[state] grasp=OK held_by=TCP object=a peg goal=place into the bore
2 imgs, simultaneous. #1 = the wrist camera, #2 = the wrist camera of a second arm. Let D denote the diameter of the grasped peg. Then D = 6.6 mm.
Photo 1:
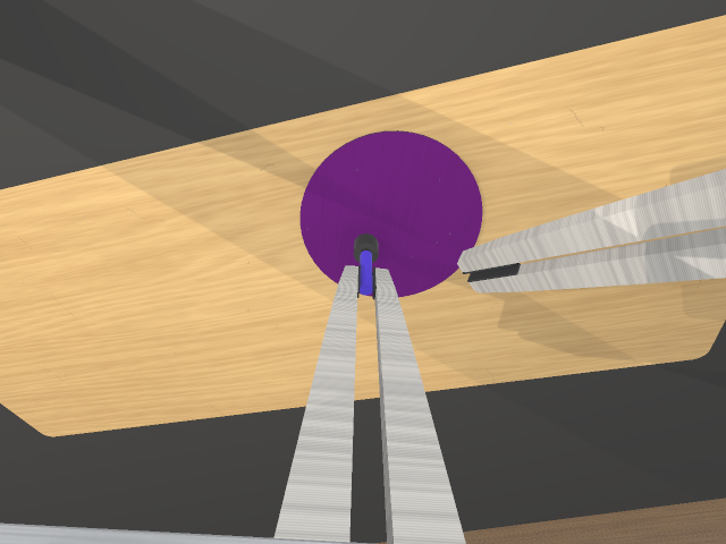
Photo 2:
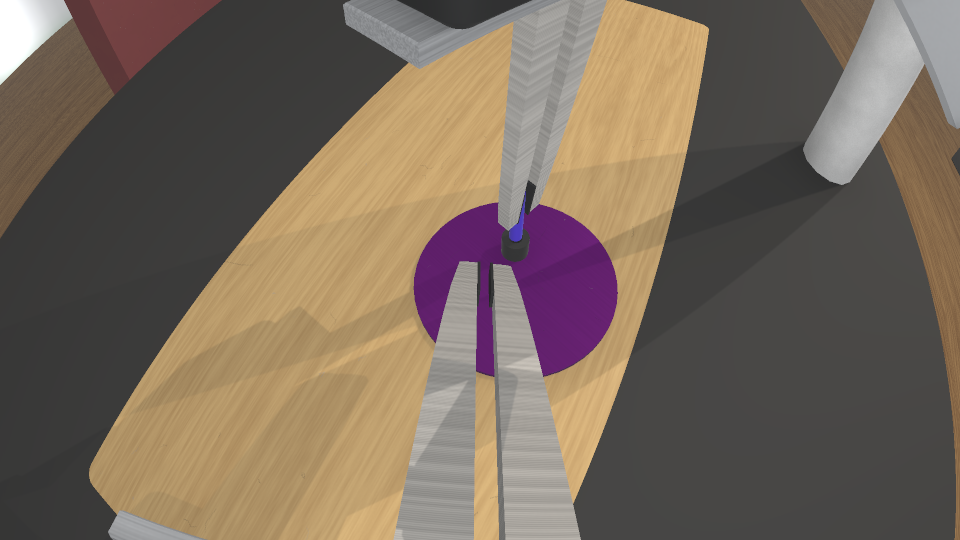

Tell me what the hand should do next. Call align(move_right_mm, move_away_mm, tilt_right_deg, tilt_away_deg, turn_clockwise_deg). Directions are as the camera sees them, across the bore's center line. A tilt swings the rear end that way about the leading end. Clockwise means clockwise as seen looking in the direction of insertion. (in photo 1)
align(-0.1, -0.1, 0, 0, 0)
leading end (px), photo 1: [366, 255]
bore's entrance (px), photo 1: [366, 254]
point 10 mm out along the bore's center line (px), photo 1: [365, 263]
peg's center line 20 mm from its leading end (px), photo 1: [365, 275]
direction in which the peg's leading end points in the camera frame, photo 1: [0.01, -0.56, 0.83]
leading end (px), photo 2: [515, 236]
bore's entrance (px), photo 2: [515, 237]
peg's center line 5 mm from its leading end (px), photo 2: [516, 230]
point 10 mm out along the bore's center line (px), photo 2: [516, 225]
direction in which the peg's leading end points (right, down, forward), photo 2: [0.02, 0.54, 0.84]
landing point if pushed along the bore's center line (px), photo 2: [515, 237]
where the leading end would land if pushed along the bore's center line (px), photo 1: [366, 254]
